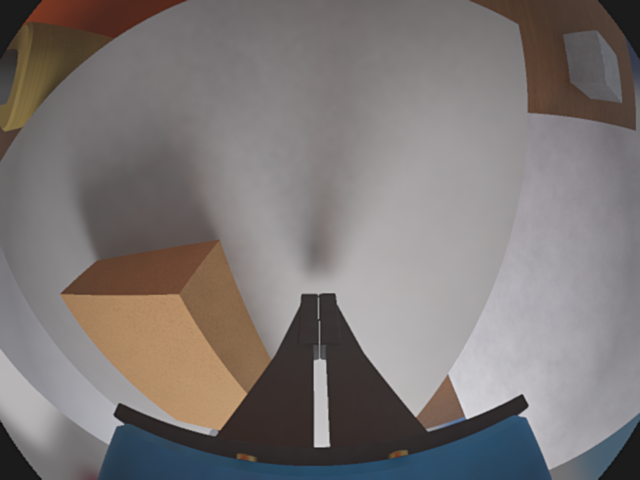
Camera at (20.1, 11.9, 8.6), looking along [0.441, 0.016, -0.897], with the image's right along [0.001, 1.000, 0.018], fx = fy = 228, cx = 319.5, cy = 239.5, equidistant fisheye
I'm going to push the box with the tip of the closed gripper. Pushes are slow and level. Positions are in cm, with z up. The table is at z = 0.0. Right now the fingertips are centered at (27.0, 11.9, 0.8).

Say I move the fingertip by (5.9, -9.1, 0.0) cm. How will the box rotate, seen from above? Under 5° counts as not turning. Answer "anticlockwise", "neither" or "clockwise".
neither

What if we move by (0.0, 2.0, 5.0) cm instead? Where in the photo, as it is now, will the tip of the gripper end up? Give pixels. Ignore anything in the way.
(385, 402)

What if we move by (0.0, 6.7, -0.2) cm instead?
(448, 291)

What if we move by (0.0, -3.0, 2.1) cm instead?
(244, 334)

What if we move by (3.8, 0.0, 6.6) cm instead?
(321, 469)
